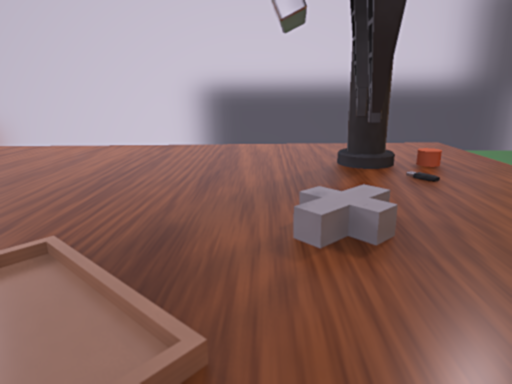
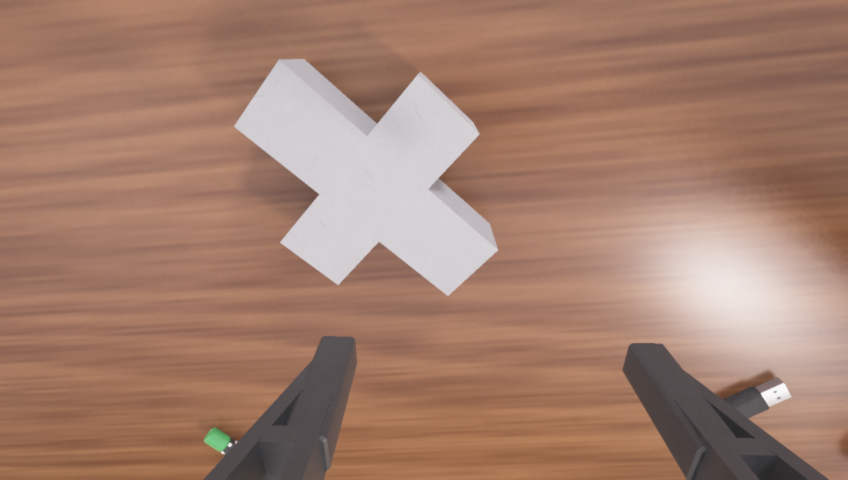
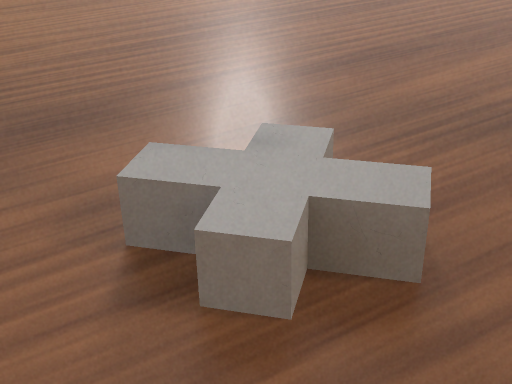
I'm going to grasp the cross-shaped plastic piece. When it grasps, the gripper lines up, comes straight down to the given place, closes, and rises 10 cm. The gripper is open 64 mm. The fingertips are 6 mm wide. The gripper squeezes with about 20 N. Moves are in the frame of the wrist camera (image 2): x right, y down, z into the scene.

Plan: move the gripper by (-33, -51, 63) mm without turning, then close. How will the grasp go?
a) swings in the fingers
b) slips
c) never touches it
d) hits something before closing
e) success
e

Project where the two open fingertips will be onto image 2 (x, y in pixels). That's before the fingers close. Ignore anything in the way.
(299, 179) and (461, 181)
